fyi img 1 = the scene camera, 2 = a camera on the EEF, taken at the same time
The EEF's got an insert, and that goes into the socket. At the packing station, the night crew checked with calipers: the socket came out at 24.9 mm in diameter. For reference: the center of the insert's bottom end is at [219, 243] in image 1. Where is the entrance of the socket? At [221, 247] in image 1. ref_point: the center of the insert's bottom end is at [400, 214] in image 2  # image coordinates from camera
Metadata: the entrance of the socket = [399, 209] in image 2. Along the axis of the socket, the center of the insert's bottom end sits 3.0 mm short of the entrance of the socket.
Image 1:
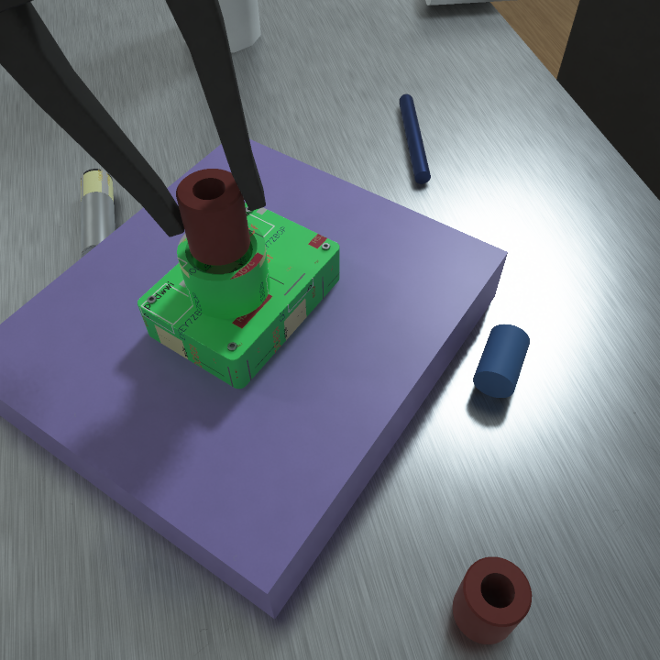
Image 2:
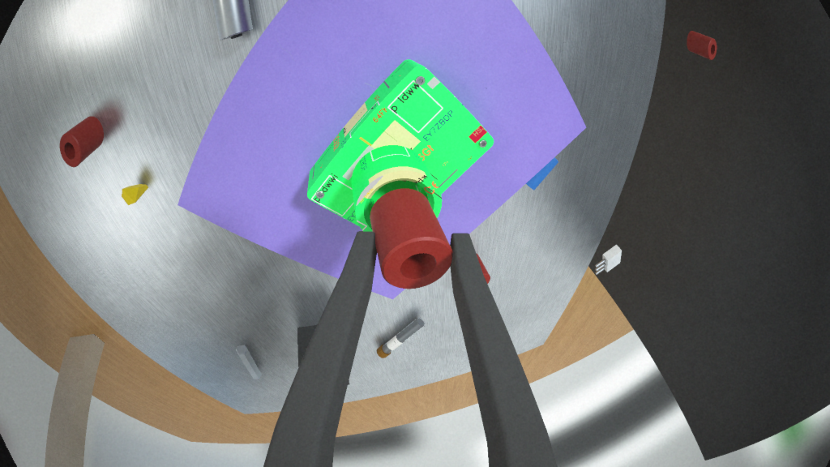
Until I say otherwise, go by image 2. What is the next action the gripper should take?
It's lined up and straight, so slide it straight in.

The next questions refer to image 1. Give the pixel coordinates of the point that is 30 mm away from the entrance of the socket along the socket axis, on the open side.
[210, 190]

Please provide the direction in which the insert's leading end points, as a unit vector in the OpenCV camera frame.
[0.01, 0.60, 0.80]

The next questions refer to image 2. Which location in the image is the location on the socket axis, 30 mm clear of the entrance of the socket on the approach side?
[418, 263]

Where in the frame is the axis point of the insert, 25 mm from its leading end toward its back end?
[416, 260]

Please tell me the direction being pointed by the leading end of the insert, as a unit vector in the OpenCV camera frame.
[-0.26, -0.66, 0.70]

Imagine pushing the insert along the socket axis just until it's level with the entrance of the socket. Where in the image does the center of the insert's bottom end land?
[399, 210]

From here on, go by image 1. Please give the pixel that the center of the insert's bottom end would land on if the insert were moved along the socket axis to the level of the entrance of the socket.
[220, 248]
